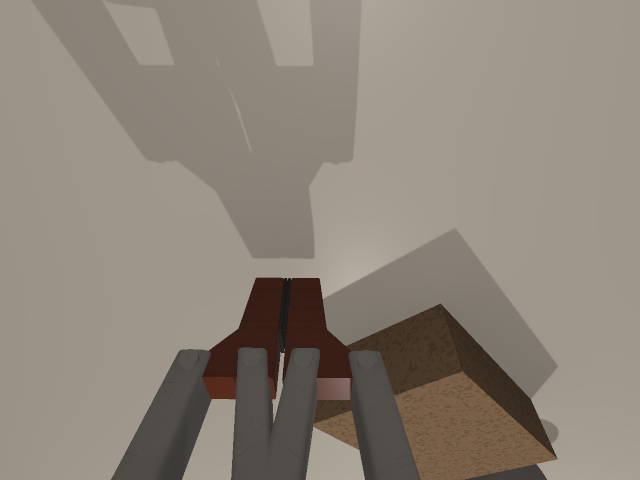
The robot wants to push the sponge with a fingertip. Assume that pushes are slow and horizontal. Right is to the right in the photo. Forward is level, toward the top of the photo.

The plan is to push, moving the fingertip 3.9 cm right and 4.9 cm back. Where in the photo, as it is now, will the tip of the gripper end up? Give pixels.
[391, 372]

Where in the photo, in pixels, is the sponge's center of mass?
[435, 410]

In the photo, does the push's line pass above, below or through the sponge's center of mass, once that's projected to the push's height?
Through it

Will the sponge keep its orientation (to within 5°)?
Yes
